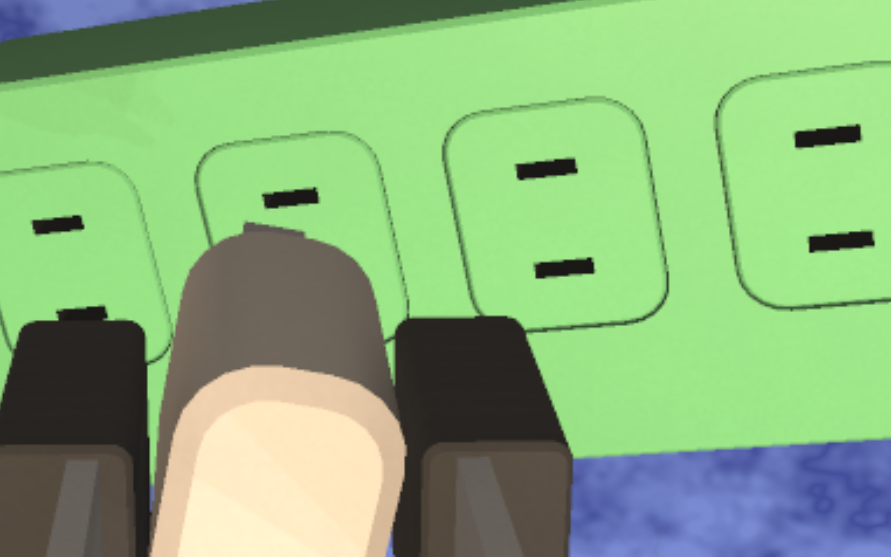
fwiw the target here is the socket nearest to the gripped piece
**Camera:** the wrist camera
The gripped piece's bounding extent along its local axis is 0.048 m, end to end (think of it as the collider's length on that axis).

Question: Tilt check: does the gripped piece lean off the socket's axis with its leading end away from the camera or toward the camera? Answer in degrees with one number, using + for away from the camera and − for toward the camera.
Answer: +8.4
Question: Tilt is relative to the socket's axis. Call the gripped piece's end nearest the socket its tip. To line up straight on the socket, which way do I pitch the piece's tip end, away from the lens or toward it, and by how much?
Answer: Toward the lens, 8.4°
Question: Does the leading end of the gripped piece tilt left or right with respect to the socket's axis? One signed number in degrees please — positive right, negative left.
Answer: -10.6
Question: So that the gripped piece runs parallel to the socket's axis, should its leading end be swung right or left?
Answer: Right
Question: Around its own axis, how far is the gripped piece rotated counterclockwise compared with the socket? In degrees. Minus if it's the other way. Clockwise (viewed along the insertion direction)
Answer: -22.6
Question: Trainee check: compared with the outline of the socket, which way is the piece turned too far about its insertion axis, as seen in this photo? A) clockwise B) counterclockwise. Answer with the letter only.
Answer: A
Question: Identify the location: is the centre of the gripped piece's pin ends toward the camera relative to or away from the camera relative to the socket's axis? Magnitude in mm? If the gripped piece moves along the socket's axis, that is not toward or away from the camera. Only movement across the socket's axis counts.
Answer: Toward, 9.1 mm
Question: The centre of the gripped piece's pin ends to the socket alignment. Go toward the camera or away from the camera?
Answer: Away
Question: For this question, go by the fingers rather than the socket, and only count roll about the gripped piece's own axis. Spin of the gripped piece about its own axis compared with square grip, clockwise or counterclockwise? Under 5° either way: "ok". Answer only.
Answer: Clockwise
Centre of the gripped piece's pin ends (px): (262, 287)
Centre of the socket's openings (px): (301, 245)
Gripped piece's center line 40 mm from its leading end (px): (271, 484)
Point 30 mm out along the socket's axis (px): (249, 368)
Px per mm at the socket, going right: 8.3
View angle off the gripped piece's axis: 23.6°
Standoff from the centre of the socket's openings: 29.1 mm
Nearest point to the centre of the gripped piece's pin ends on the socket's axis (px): (251, 364)
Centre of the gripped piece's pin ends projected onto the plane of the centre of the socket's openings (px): (311, 176)
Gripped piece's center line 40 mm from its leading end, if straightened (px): (163, 506)
